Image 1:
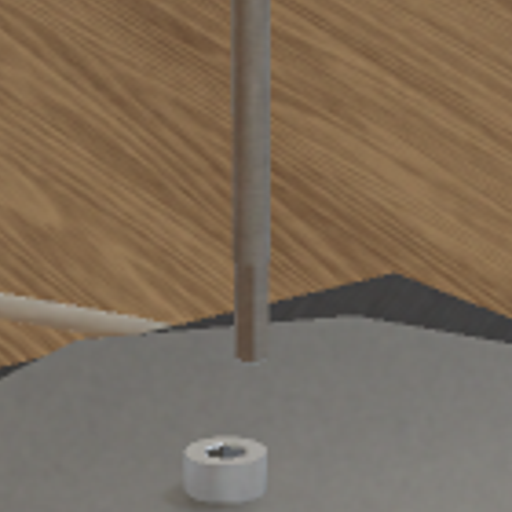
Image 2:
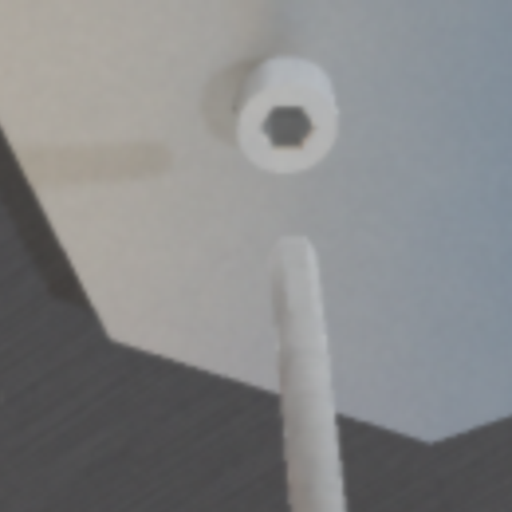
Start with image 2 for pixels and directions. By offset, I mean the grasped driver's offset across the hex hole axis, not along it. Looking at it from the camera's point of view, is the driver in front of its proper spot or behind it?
behind
